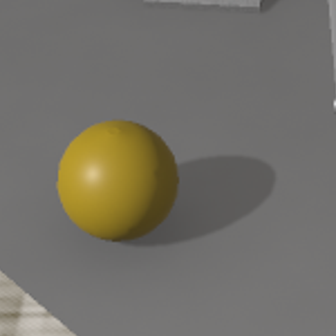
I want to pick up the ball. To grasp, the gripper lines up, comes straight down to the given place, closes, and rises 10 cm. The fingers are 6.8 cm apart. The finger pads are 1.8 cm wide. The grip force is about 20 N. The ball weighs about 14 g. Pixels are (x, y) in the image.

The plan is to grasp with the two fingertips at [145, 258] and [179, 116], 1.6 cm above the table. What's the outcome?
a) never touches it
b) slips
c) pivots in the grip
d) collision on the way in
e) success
e
